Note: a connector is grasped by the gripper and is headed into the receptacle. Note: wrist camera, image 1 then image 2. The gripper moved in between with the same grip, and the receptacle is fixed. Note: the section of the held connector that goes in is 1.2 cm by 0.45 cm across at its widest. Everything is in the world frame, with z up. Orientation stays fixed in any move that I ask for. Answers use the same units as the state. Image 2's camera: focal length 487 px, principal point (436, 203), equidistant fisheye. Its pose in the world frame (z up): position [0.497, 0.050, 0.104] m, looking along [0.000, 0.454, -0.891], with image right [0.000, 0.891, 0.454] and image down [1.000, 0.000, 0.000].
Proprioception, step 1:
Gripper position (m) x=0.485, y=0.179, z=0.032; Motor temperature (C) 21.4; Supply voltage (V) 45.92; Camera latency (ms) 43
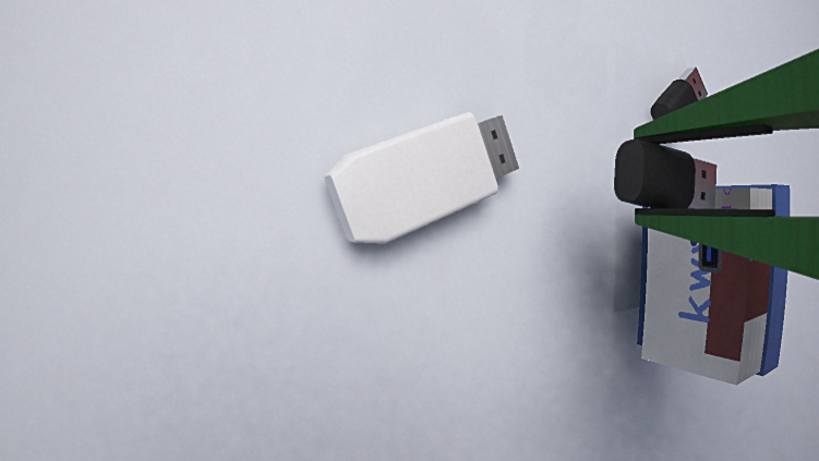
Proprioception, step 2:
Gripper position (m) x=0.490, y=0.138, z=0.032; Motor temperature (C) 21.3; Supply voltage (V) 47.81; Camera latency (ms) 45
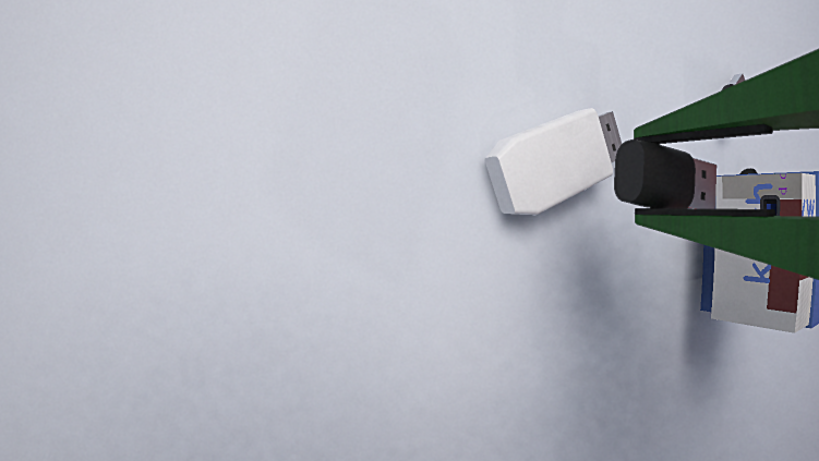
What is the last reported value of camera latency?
45 ms
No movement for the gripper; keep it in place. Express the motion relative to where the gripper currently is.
x=0.000, y=0.000, z=0.000
